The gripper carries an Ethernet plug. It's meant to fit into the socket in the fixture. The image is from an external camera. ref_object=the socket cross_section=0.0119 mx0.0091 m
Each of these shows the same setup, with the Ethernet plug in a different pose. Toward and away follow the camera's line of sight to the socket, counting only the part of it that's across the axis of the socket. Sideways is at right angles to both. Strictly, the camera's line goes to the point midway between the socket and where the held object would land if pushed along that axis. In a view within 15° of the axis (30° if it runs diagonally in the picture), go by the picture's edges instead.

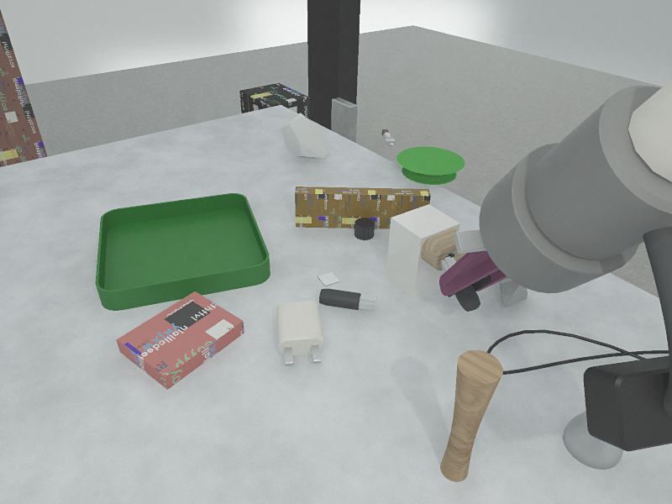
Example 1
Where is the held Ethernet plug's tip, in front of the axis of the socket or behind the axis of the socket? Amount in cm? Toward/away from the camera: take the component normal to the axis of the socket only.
0.45 cm in front
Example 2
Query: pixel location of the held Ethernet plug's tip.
(446, 261)
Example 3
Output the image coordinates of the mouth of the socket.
(449, 258)
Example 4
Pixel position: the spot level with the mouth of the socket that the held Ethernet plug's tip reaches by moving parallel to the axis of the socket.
(445, 259)

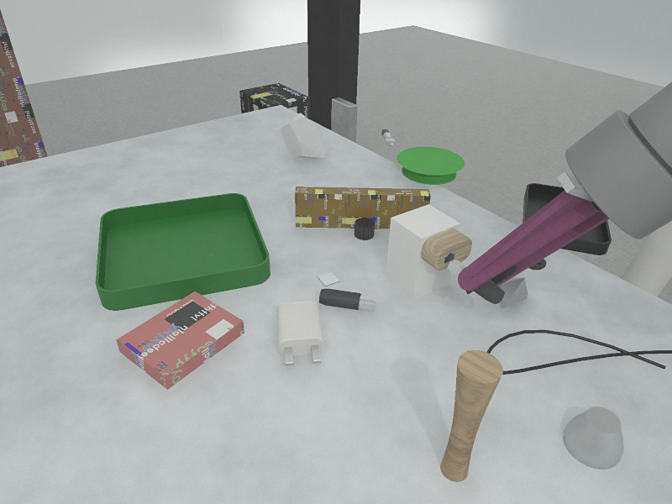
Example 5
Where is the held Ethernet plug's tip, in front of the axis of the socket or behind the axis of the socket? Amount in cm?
0.17 cm in front
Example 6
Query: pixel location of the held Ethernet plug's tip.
(452, 265)
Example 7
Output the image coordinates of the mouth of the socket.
(449, 258)
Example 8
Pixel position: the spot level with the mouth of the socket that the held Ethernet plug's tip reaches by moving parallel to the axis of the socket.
(446, 260)

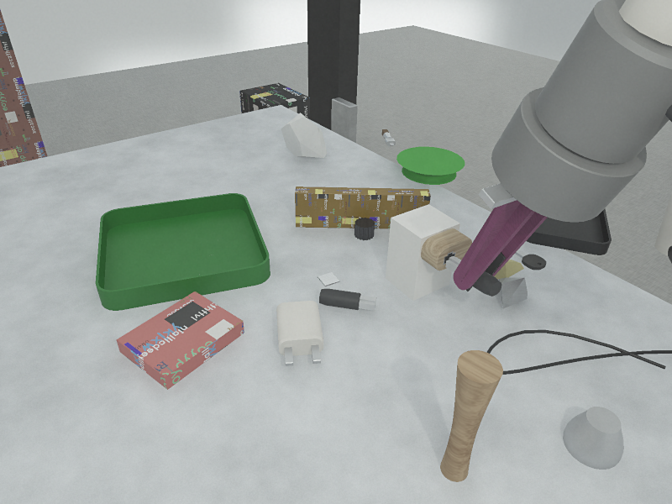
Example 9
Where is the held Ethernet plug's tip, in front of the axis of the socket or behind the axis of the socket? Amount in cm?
0.07 cm in front
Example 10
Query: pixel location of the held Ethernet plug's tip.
(450, 262)
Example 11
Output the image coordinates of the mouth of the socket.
(449, 258)
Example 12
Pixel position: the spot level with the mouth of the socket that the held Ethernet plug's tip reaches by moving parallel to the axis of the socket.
(447, 260)

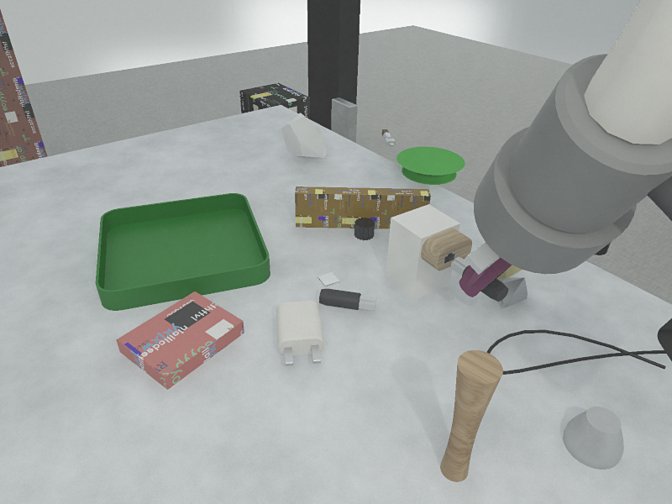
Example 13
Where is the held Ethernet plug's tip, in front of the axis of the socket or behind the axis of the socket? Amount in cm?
0.00 cm
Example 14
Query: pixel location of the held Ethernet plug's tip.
(455, 262)
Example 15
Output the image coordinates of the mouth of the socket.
(449, 258)
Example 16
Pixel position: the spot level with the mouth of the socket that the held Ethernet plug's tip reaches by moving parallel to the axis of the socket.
(449, 258)

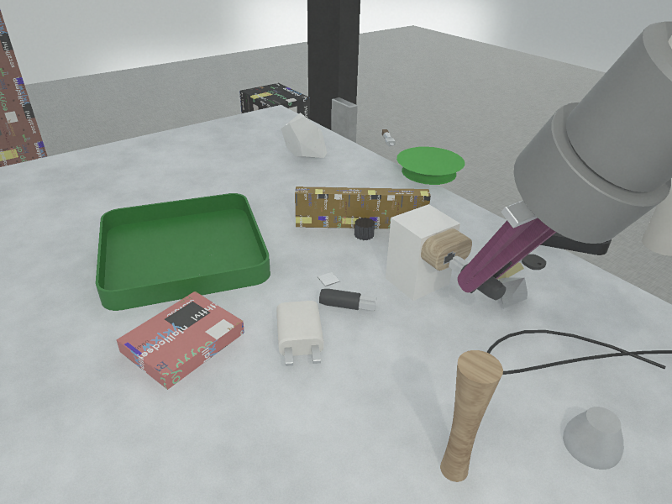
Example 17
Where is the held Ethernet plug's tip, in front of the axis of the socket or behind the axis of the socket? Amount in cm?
0.00 cm
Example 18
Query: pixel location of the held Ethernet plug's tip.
(453, 261)
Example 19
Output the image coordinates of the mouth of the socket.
(449, 258)
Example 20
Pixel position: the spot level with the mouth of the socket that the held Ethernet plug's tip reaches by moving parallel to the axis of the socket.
(449, 258)

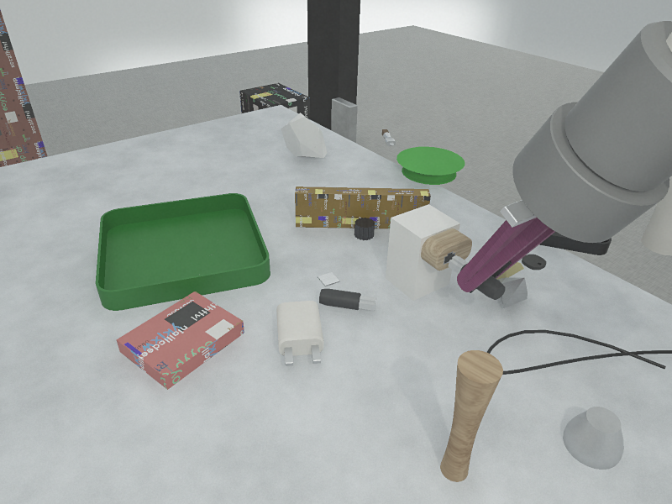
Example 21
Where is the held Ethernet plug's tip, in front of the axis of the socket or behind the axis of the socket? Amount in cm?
0.01 cm behind
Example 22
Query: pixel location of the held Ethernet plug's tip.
(453, 261)
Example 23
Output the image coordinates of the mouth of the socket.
(449, 258)
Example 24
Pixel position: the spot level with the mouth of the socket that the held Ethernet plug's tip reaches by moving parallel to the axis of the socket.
(449, 258)

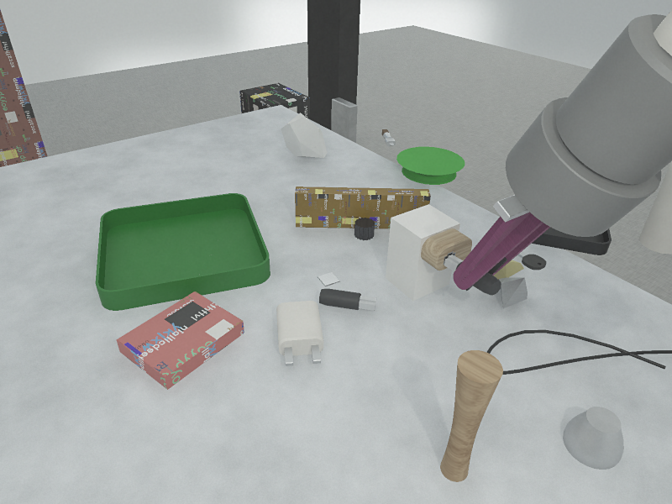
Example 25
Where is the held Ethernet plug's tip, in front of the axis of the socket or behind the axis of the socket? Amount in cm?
0.04 cm in front
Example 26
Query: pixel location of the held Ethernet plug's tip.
(449, 260)
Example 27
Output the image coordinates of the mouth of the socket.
(449, 258)
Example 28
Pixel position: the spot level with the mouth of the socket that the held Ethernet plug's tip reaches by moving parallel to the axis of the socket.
(448, 259)

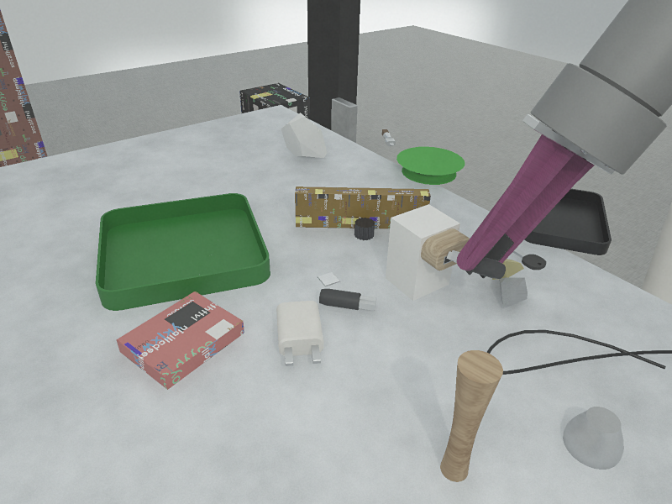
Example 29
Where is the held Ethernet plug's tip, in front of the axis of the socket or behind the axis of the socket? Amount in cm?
0.35 cm in front
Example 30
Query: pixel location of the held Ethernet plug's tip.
(451, 256)
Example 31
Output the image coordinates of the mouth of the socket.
(449, 258)
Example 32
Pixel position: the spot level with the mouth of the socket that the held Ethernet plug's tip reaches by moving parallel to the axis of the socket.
(449, 255)
